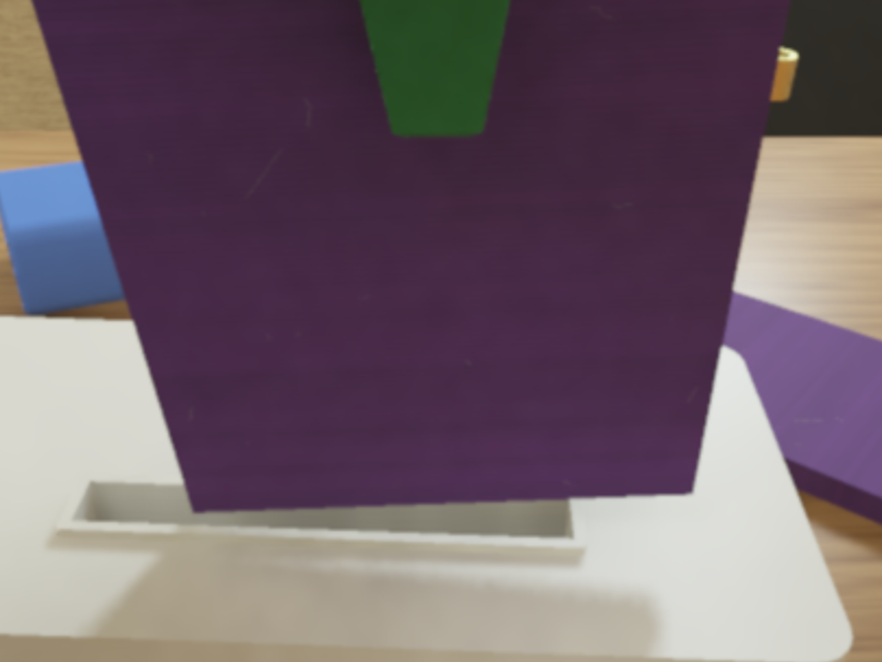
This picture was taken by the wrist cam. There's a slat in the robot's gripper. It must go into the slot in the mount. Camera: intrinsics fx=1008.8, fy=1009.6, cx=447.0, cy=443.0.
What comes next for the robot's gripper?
Tilt the slat's tail end 4° to the right and 7° away from the viewer, pivoting on its leading end. Turn it 2° clockwise, as seen from its tail end. Move the slat 13.9 mm to the left and 1.6 mm away from the viewer. Then guide it straight in.
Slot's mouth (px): [326, 509]
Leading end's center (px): [442, 486]
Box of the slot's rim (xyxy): [70, 481, 574, 539]
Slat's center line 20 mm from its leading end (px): [434, 355]
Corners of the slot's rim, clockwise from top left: [90, 481], [569, 498], [574, 539], [70, 521]
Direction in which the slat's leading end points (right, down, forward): [0.04, 0.72, 0.70]
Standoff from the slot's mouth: 4.6 mm
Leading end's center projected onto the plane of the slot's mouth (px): [441, 516]
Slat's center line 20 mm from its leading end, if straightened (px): [446, 341]
